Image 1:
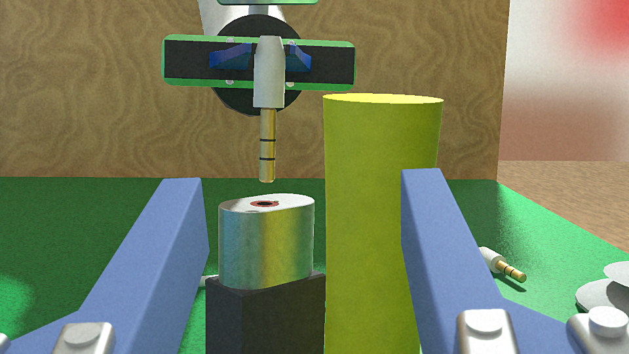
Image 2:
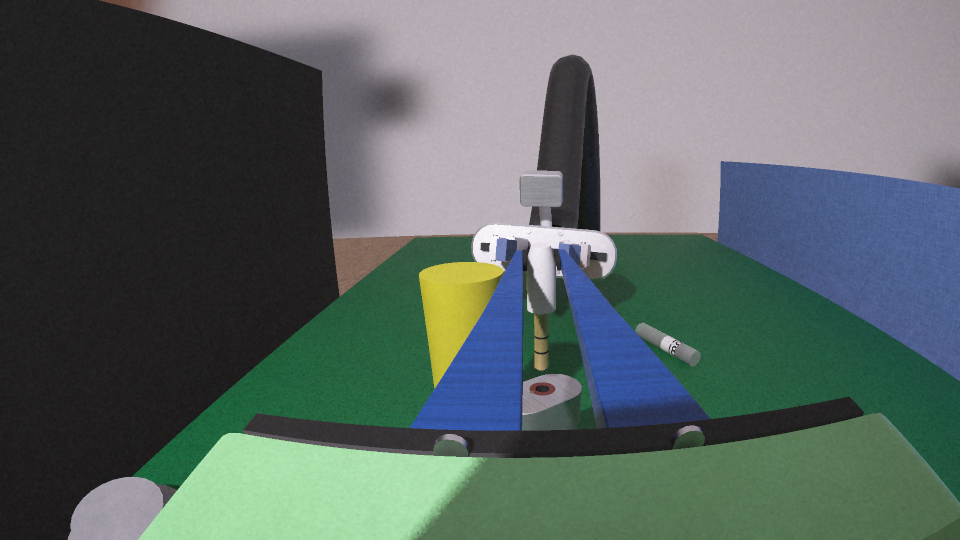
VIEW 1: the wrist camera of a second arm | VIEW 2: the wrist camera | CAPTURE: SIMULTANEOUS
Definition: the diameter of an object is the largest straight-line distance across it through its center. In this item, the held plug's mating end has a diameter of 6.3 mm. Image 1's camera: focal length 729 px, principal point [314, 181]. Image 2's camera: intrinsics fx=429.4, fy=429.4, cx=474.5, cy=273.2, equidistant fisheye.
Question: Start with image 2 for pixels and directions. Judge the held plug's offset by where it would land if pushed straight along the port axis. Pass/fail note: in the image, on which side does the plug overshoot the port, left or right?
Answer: Left
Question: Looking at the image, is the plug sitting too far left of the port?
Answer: Yes
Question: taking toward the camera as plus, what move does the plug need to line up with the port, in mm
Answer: +3 mm
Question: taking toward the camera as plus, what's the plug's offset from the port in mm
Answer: -3 mm
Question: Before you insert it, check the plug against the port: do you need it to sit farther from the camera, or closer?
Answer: Closer
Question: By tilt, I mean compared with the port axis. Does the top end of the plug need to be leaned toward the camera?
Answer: No
